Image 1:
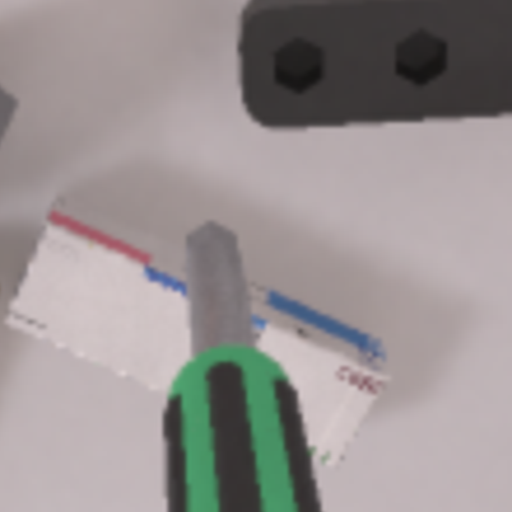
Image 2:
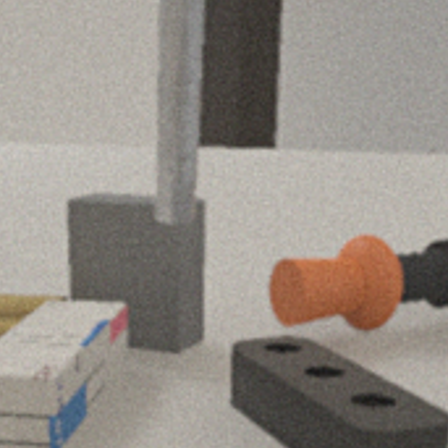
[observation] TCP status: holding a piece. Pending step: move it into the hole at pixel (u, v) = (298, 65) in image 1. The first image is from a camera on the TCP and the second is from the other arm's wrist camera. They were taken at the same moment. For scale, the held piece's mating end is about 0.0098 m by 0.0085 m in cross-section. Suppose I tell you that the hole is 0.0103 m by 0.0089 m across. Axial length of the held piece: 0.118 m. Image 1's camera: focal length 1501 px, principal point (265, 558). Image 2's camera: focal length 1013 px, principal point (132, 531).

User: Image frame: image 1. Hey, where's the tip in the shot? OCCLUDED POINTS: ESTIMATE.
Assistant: (211, 246)
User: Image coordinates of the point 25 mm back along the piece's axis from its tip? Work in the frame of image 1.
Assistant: (218, 303)
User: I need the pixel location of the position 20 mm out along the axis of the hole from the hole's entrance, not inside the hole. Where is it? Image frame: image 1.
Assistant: (301, 96)
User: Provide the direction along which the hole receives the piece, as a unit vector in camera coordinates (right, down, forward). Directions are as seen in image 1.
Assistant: [-0.01, -0.53, 0.84]
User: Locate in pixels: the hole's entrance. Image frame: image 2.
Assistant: (282, 347)
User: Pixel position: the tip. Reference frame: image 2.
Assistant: (175, 221)
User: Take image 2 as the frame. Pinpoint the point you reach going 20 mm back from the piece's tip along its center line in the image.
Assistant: (177, 133)
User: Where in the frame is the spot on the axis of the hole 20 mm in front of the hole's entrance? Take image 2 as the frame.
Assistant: (286, 264)
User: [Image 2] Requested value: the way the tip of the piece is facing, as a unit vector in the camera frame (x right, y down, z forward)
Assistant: [-0.01, 0.87, 0.49]
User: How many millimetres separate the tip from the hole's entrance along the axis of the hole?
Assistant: 28.9 mm
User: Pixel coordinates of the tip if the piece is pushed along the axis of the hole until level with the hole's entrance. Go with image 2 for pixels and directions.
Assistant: (174, 339)
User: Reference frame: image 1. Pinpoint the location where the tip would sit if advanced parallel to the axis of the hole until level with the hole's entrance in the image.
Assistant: (215, 190)
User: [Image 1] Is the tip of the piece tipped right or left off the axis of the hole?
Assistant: Left
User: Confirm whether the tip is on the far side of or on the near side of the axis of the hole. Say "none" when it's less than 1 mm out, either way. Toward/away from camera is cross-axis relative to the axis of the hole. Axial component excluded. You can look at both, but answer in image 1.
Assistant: Far side
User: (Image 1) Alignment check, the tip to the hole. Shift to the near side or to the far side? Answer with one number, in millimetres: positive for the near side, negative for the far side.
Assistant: +22.9
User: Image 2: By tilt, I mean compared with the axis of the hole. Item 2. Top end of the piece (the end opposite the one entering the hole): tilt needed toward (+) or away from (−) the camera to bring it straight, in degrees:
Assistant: -4°
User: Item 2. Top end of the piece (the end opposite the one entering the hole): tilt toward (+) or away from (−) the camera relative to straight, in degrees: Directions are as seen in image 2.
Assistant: 4°
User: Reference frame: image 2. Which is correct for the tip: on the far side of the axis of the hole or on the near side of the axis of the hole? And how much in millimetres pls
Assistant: 7.0 mm to the far side
